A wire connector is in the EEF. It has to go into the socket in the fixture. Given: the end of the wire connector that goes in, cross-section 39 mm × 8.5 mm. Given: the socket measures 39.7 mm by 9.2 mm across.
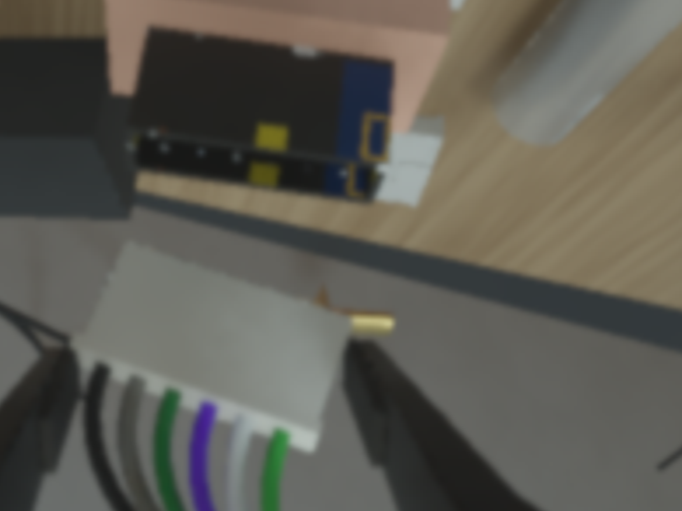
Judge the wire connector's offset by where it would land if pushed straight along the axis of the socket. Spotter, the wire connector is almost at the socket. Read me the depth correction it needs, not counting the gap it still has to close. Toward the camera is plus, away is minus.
+6.7 mm
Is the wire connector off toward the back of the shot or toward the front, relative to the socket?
Toward the back
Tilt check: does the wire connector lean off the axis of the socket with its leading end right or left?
right
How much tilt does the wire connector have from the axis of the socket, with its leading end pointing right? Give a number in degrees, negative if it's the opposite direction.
13.8
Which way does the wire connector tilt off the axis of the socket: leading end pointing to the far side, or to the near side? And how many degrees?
0.1° to the far side
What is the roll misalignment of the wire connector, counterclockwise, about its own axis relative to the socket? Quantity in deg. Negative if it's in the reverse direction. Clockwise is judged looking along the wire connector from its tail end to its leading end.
3.6
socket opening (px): (253, 167)
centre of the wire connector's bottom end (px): (237, 289)
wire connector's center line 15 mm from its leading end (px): (204, 368)
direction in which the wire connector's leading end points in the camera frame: [0.37, -0.86, 0.35]
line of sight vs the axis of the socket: 55.2°
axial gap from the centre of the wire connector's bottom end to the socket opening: 19.2 mm
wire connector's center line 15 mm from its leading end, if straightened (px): (226, 374)
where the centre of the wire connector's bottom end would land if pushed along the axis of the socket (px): (251, 190)
